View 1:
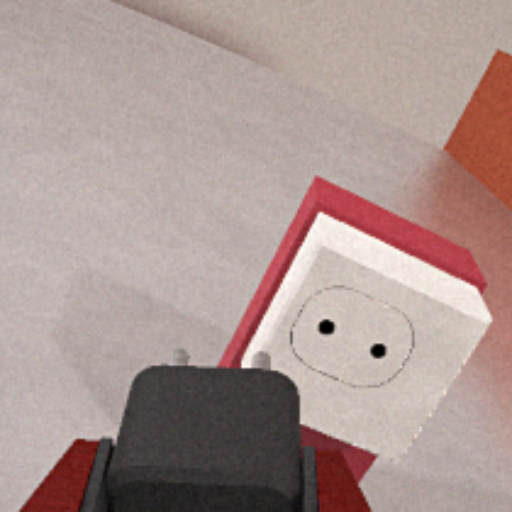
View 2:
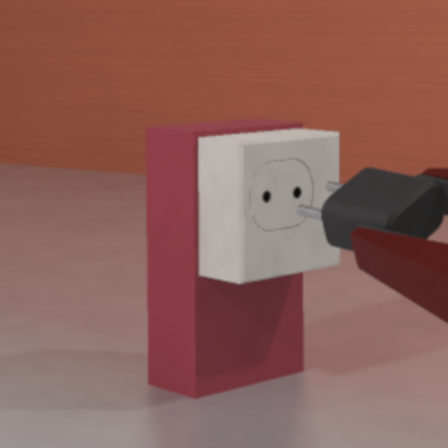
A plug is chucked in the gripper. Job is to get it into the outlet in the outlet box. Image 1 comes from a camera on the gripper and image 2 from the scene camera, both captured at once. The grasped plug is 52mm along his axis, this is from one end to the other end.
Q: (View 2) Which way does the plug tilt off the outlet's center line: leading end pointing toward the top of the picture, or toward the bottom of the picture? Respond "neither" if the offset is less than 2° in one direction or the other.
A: up
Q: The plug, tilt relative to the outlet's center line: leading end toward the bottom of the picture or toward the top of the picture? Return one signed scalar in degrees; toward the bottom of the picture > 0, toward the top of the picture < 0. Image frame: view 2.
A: -4
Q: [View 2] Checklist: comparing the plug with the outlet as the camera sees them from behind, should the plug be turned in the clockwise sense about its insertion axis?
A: Yes
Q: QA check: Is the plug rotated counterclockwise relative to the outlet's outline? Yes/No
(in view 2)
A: Yes
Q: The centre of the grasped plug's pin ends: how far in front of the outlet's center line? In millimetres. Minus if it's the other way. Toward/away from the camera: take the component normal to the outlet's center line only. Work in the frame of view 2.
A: +43.7
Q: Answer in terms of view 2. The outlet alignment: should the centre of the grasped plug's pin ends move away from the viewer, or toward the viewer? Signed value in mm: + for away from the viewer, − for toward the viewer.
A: +43.7
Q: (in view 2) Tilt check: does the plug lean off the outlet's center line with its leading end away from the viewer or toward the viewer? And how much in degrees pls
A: toward, 6°
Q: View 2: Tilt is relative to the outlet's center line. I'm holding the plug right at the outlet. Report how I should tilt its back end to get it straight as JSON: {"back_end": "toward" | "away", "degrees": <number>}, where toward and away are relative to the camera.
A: {"back_end": "toward", "degrees": 6}
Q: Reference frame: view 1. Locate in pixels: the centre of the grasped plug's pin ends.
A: (220, 356)
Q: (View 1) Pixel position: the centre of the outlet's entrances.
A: (352, 339)
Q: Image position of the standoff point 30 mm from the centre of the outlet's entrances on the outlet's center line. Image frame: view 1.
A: (357, 385)
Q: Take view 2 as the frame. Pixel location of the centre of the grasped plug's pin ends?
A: (313, 197)
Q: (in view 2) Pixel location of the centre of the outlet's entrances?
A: (282, 194)
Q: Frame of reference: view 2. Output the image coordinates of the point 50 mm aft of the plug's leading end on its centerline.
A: (414, 221)
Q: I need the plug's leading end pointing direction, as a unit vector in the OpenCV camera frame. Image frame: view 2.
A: [-0.75, -0.13, 0.64]
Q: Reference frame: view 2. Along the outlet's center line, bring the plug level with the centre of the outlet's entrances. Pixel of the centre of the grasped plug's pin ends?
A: (210, 183)
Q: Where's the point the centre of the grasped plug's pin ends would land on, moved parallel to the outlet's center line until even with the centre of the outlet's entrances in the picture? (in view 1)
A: (244, 260)
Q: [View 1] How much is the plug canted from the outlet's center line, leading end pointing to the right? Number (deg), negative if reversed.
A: -3
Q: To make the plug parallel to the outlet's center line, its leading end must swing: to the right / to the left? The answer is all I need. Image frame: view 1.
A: right
